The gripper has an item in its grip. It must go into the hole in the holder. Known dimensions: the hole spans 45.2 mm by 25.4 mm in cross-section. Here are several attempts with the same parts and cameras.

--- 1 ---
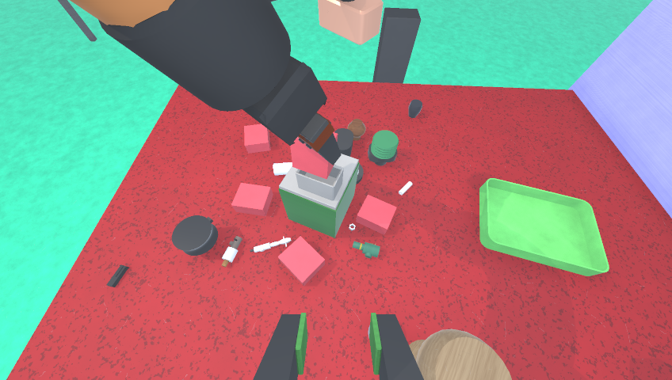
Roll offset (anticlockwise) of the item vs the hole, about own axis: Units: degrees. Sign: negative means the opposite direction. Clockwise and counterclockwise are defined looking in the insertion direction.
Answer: 2
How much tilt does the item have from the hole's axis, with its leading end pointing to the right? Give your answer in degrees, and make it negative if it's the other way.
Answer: -3
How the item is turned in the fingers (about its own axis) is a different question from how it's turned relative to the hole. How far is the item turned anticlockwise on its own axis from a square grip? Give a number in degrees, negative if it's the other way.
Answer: 21
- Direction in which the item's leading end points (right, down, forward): [-0.09, 0.54, 0.84]

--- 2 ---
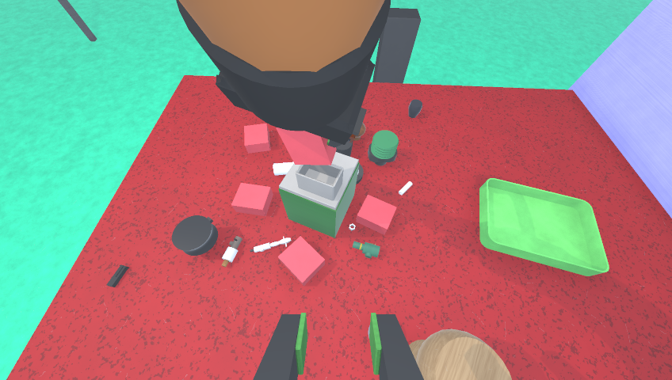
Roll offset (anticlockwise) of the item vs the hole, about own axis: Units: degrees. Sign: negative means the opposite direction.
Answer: 9
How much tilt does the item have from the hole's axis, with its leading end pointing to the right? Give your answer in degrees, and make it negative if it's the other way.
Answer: 14
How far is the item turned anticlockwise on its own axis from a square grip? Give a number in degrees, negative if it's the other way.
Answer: -2
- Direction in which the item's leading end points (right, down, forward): [0.23, 0.61, 0.76]

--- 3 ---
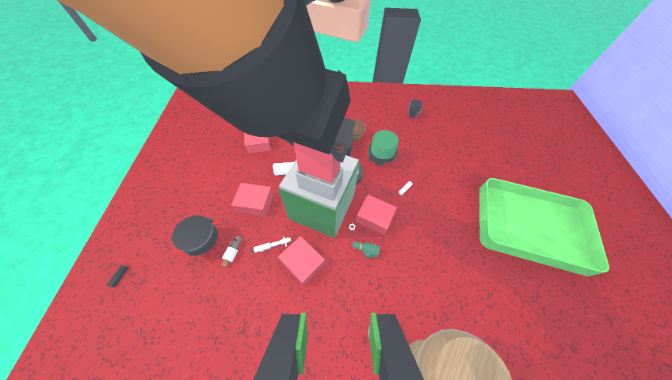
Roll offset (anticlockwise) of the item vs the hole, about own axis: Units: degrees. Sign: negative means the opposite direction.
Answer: 0
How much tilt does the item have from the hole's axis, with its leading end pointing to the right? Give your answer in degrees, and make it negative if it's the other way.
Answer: 0
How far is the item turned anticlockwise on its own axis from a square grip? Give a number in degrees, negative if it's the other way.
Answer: 0
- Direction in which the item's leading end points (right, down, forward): [-0.03, 0.52, 0.85]

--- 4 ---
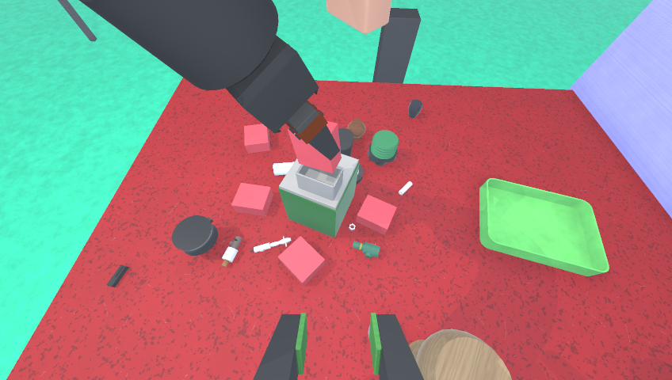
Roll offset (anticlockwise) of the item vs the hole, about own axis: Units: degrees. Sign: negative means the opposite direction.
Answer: -1
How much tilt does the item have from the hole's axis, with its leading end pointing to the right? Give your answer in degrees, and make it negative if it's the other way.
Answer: 6
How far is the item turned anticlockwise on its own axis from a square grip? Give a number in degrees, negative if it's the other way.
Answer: 27
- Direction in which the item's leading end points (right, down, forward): [0.08, 0.56, 0.82]

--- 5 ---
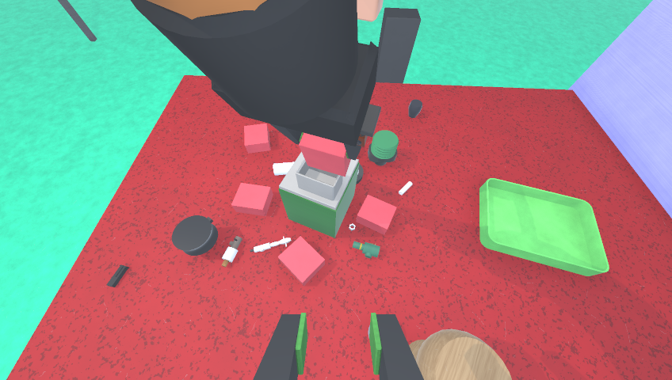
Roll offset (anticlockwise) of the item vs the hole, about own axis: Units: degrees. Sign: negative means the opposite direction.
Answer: 4
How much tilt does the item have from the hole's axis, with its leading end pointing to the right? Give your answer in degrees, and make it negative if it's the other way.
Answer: 5
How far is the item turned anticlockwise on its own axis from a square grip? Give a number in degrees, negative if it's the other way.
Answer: 0
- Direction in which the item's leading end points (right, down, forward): [0.04, 0.27, 0.96]

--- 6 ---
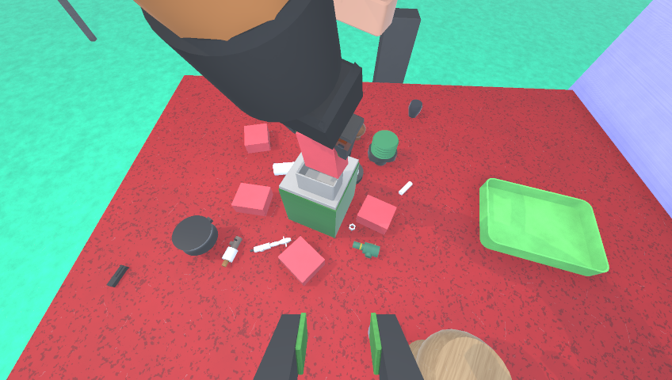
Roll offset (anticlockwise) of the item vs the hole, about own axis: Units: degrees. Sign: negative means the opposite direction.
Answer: -7
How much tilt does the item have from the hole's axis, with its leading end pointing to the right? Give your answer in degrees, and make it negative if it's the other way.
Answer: 6
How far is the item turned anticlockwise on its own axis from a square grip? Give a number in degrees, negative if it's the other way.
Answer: 0
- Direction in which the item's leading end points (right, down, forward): [0.08, 0.55, 0.83]

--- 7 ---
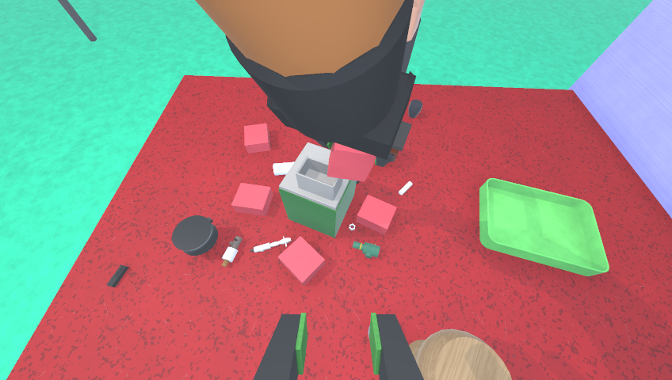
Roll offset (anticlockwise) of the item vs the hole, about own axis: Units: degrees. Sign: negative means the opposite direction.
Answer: 19
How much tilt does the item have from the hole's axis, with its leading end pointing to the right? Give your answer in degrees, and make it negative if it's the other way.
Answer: -8
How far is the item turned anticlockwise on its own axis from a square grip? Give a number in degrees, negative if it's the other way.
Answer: 19
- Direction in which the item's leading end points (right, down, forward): [-0.17, 0.46, 0.87]

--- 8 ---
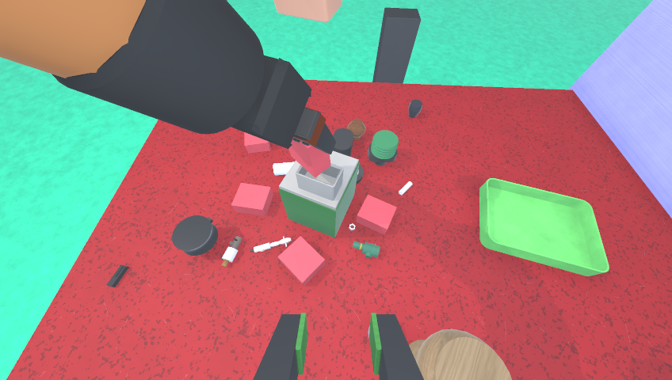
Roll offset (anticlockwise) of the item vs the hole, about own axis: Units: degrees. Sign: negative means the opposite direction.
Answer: -24
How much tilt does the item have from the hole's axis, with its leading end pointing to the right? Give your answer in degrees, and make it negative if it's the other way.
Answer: 5
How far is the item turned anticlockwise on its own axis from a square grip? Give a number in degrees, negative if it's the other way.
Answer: -19
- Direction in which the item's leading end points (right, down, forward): [0.05, 0.50, 0.87]
